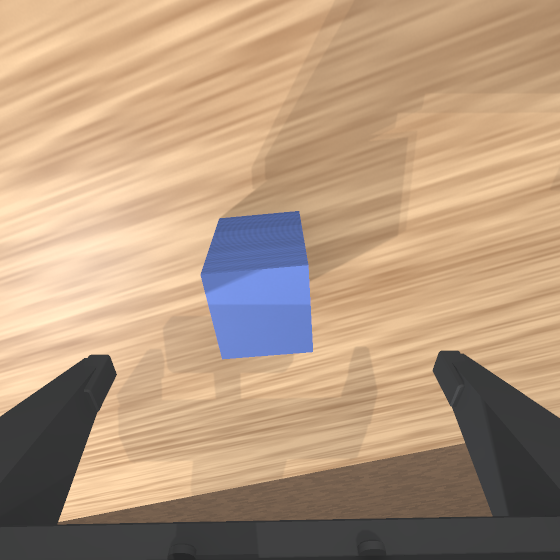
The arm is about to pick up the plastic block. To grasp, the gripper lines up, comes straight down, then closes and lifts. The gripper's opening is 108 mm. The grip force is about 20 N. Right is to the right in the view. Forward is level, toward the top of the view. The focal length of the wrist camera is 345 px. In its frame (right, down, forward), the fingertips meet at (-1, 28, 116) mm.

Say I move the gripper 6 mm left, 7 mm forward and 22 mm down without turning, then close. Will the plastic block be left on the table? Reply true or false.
false
